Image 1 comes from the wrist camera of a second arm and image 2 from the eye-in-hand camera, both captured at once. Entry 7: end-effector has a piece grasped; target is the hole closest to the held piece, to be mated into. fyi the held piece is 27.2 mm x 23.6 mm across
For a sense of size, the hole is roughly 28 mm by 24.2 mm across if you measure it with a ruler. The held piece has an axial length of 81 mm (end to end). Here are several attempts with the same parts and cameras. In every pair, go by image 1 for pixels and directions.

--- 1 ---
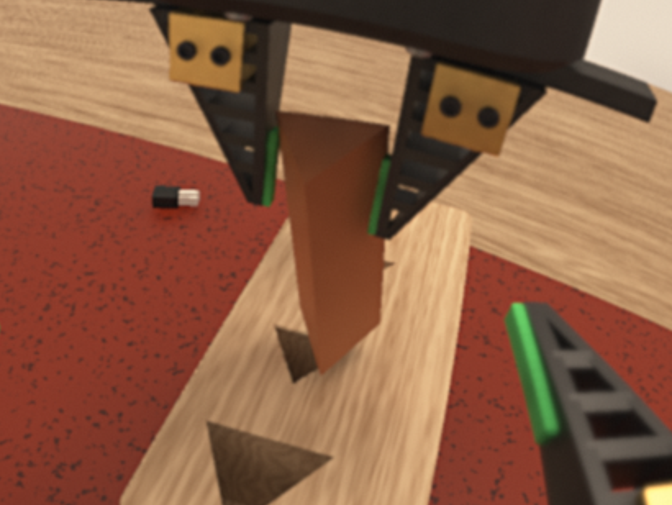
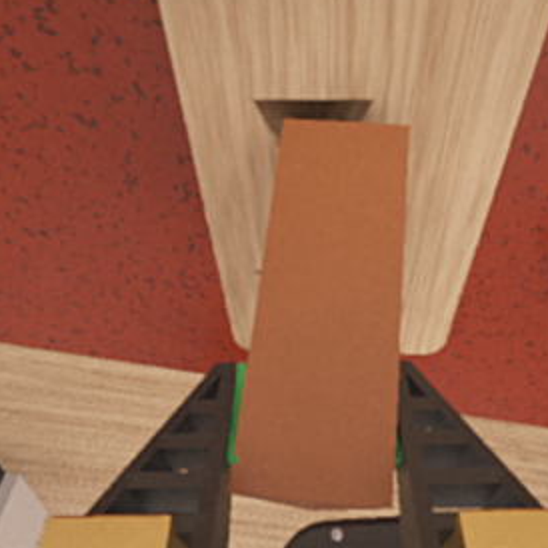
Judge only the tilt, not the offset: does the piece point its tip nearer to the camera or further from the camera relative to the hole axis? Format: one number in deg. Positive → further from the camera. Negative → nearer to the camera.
16.9
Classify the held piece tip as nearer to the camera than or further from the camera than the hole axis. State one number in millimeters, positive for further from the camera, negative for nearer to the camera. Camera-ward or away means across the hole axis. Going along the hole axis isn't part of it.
-0.4
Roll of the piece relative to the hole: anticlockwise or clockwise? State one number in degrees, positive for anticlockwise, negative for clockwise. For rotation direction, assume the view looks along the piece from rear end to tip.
0.0
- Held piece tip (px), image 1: (333, 334)
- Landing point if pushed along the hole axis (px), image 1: (330, 354)

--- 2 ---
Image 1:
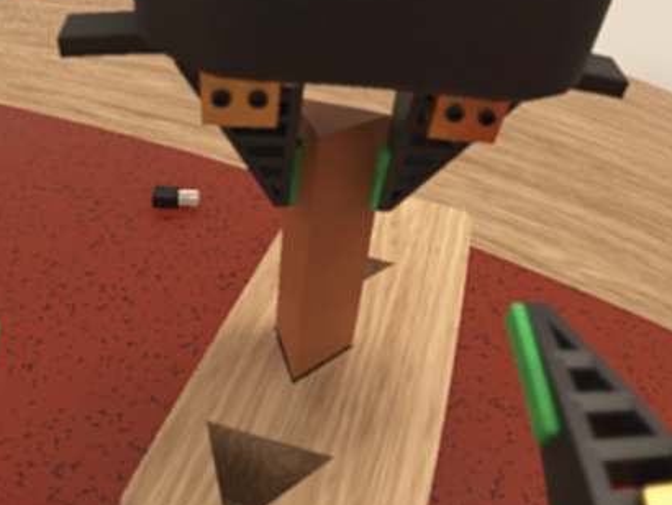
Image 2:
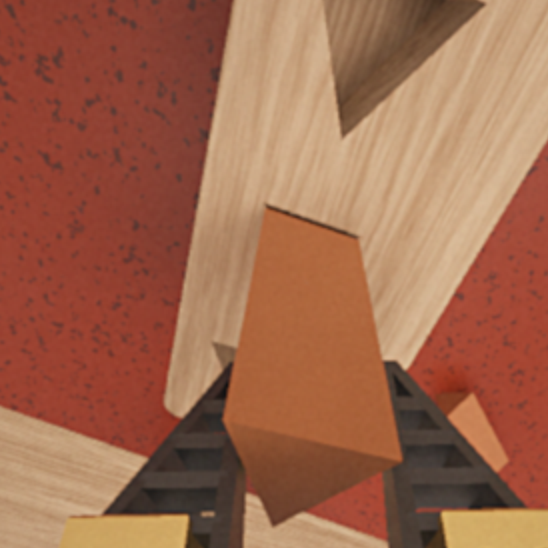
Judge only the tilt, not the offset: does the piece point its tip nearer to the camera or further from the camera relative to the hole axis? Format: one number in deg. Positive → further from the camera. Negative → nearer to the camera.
0.2
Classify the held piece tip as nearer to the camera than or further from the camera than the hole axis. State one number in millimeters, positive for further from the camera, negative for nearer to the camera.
-0.1
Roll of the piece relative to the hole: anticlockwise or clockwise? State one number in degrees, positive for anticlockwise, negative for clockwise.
0.0
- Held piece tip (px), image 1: (307, 347)
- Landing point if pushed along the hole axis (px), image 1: (307, 350)
